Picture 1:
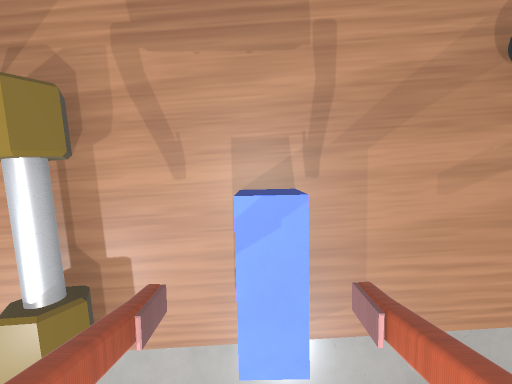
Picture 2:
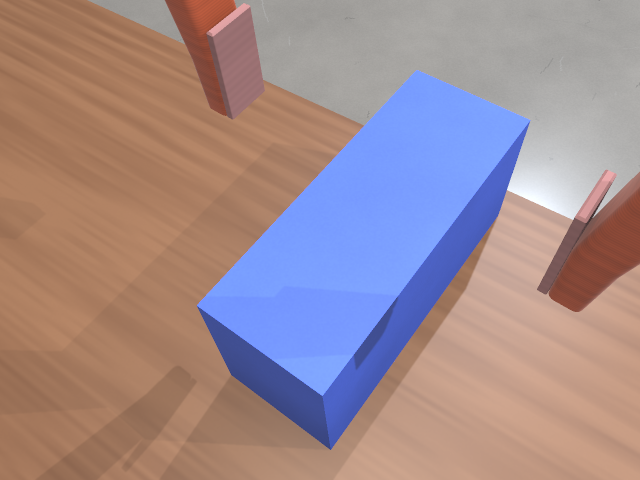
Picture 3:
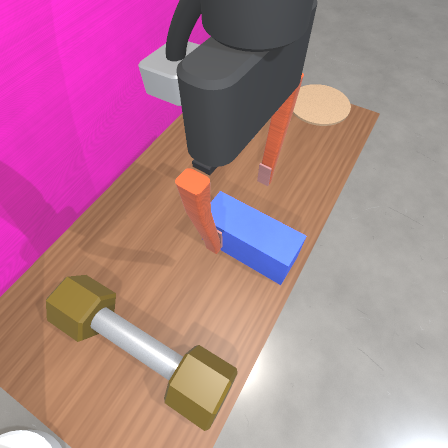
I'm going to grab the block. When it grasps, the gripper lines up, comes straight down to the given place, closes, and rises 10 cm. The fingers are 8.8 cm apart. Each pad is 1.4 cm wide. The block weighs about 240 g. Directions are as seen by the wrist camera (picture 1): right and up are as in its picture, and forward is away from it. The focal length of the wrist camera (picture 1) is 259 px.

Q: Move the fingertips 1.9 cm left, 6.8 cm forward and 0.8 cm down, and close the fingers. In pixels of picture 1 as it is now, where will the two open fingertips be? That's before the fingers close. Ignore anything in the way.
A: (172, 271) and (291, 269)

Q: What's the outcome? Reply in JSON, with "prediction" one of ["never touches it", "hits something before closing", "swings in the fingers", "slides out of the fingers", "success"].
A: {"prediction": "hits something before closing"}

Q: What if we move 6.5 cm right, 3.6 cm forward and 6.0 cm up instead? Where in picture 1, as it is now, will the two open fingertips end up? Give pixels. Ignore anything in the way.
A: (292, 176) and (435, 174)

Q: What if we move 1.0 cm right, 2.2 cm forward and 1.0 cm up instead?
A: (198, 263) and (355, 261)

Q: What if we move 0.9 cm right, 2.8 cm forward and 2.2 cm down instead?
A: (198, 315) and (349, 314)

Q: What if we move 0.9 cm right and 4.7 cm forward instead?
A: (205, 268) and (338, 266)
